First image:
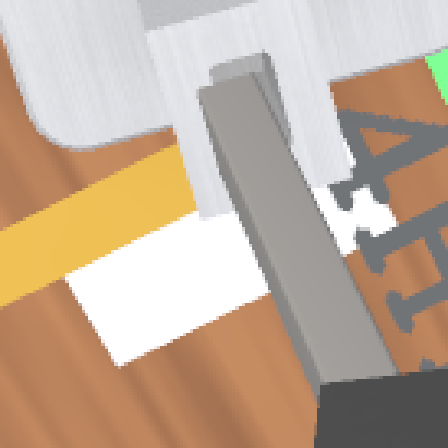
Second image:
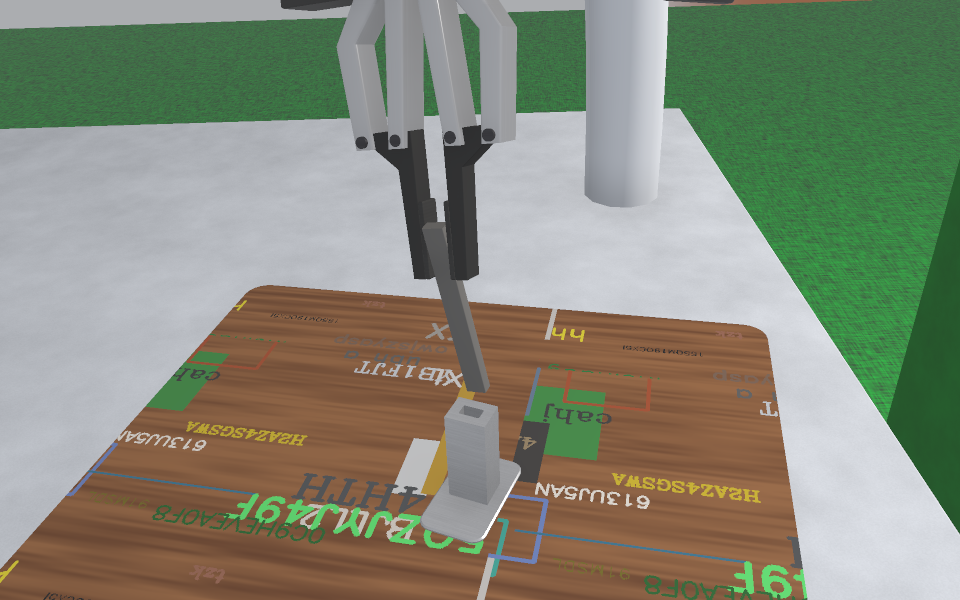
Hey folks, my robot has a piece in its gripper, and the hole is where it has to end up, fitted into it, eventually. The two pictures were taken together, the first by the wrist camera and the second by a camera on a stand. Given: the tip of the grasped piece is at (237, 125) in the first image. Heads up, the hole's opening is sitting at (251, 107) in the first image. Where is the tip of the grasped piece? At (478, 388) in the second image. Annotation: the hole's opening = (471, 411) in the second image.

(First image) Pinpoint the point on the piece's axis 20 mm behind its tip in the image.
(291, 243)
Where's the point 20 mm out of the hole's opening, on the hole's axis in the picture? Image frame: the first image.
(278, 184)
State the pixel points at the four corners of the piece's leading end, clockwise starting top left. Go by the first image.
(195, 89), (254, 71), (277, 160), (221, 178)
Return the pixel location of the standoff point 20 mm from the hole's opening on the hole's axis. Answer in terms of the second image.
(469, 373)
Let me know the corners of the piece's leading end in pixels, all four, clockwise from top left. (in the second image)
(471, 383), (490, 385), (485, 392), (466, 391)
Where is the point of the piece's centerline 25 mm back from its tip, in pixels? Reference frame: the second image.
(465, 339)
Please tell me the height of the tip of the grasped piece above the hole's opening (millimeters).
11.9
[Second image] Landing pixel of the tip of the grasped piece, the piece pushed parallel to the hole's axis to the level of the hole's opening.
(479, 410)
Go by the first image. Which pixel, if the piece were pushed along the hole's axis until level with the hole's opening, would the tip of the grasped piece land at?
(223, 82)
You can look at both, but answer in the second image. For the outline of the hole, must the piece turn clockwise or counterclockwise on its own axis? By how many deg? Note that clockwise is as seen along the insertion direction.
0°
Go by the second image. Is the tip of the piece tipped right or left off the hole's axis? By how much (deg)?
10° right
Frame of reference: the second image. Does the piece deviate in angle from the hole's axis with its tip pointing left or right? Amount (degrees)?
10° right
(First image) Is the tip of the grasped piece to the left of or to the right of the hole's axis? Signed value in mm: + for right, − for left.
-1.7
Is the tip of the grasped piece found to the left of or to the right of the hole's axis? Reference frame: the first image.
left
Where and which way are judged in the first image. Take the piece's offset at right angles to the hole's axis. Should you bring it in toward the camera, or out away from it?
Out away from it
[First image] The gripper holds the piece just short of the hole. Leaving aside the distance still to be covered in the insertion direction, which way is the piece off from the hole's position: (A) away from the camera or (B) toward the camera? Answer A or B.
B
